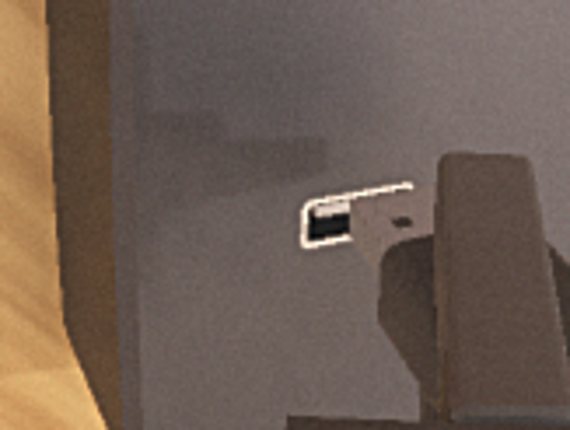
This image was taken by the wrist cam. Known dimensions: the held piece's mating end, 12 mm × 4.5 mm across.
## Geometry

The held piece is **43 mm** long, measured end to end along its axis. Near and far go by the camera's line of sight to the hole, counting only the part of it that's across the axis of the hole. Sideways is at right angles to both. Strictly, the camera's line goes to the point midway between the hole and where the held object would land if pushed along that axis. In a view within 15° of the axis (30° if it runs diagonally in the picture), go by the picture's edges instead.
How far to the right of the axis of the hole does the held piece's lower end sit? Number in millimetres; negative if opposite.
4.1

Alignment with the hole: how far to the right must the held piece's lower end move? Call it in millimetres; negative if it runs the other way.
-4.1

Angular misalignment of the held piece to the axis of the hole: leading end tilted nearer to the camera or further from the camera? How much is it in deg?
further, 4 degrees

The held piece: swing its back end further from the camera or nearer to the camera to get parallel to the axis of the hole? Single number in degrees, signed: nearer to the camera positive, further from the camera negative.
-4

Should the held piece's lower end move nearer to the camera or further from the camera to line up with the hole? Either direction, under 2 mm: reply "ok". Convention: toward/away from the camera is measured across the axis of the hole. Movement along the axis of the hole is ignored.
further

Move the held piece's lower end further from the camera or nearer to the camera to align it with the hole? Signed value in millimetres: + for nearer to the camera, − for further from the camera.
-5.2

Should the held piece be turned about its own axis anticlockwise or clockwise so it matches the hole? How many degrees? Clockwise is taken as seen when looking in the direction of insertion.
clockwise, 3 degrees

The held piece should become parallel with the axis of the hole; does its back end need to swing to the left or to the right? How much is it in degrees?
right, 3 degrees

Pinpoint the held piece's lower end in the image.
[403, 207]

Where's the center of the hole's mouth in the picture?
[357, 215]

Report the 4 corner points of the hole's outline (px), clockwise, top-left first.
[307, 205], [409, 186], [405, 224], [305, 243]

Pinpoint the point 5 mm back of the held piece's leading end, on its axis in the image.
[423, 233]

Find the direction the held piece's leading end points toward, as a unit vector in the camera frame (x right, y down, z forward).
[-0.39, -0.45, 0.80]

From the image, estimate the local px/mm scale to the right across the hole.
9.0

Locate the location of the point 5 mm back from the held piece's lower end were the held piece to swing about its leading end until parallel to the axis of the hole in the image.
[426, 233]

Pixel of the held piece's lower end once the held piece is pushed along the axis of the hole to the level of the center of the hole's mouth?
[362, 163]

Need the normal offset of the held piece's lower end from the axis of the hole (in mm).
6.6 mm

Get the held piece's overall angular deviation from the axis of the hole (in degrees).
5 degrees
